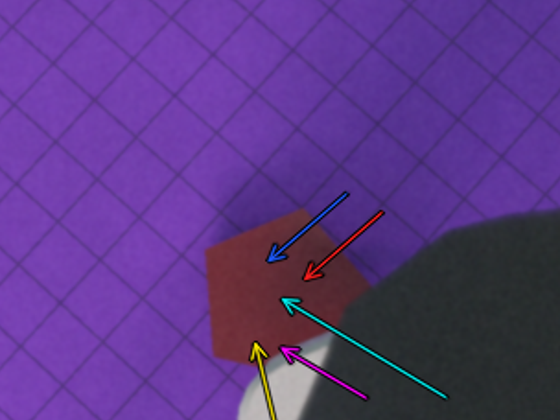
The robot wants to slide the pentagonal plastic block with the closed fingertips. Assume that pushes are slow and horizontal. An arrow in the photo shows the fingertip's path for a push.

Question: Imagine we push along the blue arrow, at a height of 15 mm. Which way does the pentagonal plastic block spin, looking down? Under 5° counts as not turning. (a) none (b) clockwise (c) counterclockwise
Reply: c
